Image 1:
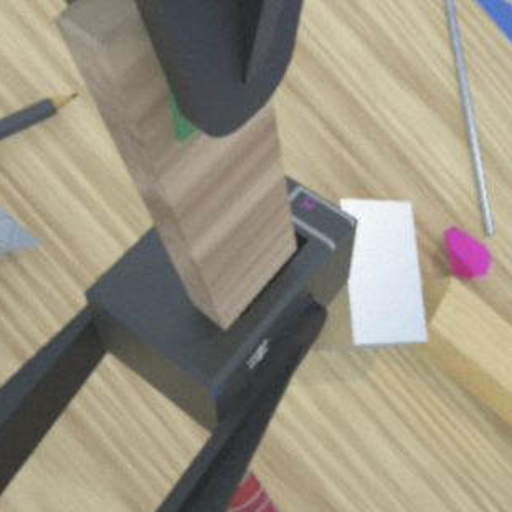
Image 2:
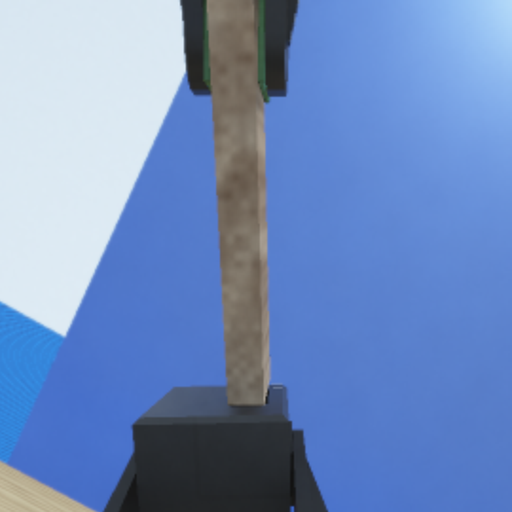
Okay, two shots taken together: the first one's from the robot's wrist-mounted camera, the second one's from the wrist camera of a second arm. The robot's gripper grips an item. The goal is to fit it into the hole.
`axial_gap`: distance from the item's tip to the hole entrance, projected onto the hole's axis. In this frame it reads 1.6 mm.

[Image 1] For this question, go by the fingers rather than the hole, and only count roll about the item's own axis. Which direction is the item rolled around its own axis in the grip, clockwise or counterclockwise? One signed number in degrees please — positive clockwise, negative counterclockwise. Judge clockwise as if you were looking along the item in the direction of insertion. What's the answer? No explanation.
0
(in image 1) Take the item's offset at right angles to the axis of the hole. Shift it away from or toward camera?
Away
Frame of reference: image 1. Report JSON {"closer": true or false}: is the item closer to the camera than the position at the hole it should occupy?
{"closer": true}
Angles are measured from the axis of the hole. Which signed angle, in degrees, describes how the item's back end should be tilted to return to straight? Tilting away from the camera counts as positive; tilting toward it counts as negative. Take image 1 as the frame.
+7°
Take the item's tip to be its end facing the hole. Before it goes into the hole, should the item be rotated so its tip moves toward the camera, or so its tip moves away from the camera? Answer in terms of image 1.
It should be rotated so its tip moves toward the camera.
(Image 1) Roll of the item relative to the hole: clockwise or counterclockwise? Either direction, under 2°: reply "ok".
clockwise
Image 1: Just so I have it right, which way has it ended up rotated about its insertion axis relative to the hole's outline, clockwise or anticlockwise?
Clockwise
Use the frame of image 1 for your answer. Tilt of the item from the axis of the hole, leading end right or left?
right
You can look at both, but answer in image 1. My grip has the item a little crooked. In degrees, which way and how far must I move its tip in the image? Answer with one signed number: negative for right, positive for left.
6°
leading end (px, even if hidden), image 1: [246, 277]
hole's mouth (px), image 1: [259, 265]
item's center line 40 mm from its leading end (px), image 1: [212, 168]
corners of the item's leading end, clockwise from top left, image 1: [265, 230], [292, 250], [225, 326], [198, 304]
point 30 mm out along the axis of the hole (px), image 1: [257, 167]
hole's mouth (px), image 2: [250, 396]
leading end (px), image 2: [250, 392]
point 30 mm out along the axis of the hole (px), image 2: [246, 261]
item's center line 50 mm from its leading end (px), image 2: [241, 144]
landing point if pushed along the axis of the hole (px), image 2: [250, 399]
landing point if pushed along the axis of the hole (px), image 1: [246, 281]
